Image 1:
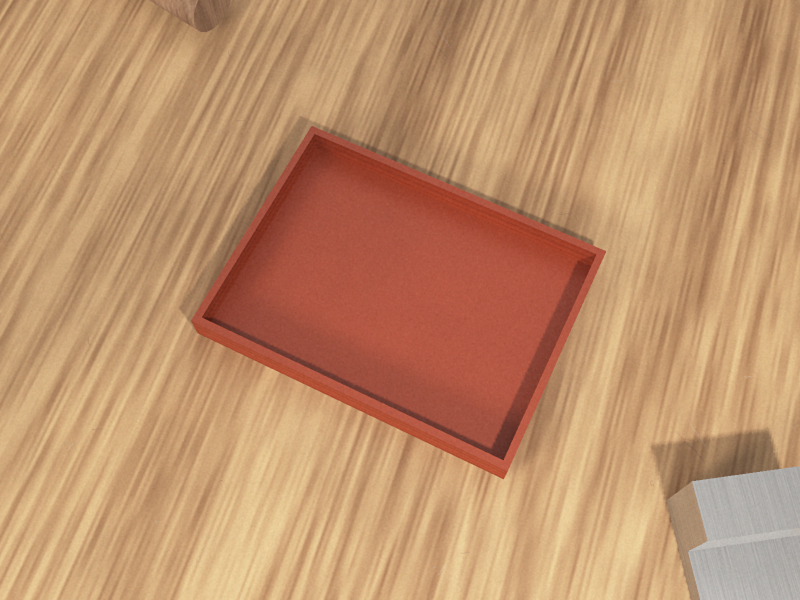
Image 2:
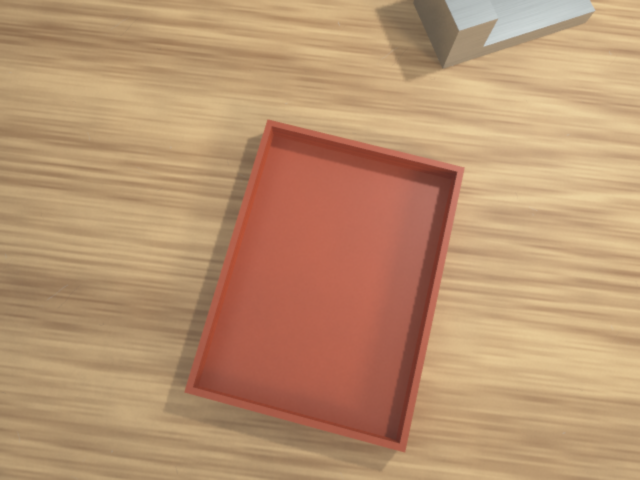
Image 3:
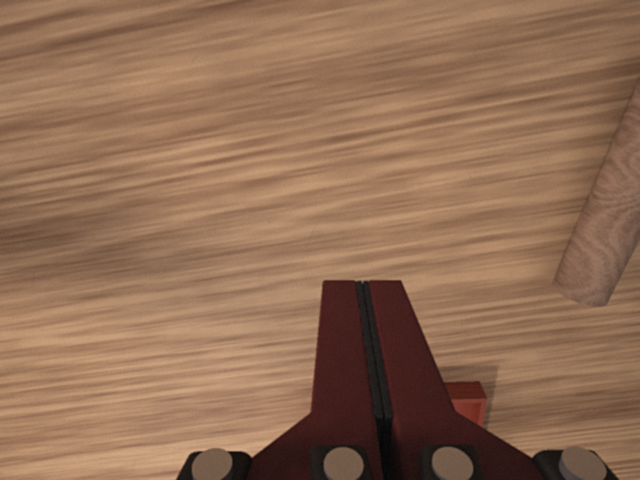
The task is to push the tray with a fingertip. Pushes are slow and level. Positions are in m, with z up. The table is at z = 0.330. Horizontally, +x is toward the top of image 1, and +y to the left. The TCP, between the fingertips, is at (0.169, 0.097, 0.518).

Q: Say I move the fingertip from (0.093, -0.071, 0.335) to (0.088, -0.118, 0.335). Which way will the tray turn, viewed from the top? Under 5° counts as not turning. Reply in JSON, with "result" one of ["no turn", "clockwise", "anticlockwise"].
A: {"result": "no turn"}
